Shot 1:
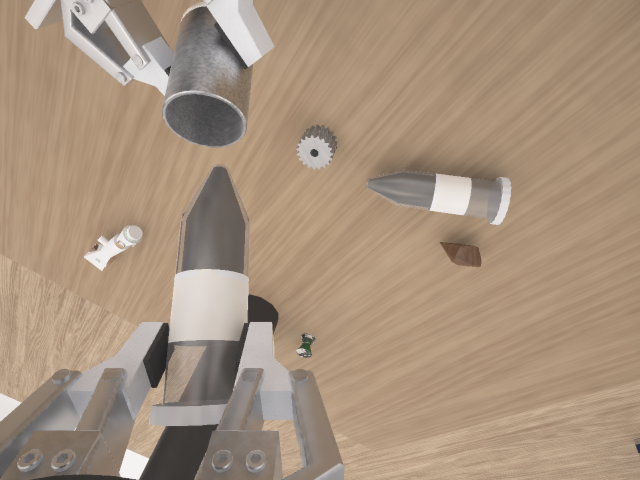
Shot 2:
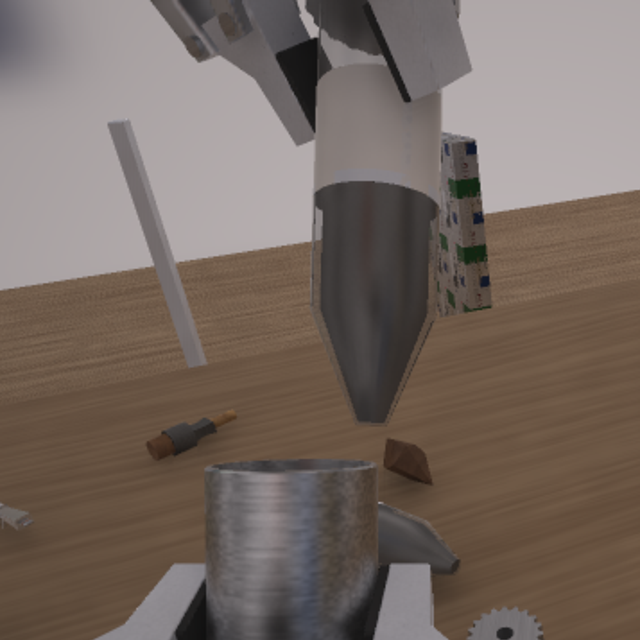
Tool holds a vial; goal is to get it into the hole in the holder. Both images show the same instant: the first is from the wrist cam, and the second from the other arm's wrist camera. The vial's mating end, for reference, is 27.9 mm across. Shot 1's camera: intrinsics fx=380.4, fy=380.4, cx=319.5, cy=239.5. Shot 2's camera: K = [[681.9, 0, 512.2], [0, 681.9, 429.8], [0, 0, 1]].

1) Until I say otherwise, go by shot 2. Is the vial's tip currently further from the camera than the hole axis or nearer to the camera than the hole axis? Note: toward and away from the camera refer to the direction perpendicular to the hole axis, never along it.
Further
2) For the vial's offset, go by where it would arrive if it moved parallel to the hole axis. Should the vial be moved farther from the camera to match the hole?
No
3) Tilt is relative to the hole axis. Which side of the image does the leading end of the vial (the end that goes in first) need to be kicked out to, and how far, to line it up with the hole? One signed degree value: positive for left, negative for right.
-2°
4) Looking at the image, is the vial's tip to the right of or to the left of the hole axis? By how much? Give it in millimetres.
15.7 mm right
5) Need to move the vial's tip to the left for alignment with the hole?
Yes
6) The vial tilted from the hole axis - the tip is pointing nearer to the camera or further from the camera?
Nearer
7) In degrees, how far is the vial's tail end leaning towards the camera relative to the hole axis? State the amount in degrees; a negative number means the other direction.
-4
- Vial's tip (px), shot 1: (220, 168)
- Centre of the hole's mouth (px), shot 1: (205, 122)
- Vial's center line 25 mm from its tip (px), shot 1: (216, 221)
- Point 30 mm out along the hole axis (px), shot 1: (195, 187)
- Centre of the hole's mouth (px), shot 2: (294, 464)
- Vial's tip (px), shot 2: (371, 425)
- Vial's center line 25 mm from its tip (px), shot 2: (374, 314)
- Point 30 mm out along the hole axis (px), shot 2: (292, 311)
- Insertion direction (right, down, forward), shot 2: [0.00, 1.00, 0.03]
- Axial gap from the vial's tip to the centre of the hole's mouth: 7.3 mm
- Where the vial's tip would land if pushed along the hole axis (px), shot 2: (371, 458)
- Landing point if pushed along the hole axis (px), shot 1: (221, 154)
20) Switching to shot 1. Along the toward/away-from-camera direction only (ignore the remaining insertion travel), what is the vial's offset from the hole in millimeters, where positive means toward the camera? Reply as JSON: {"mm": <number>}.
{"mm": -19.1}
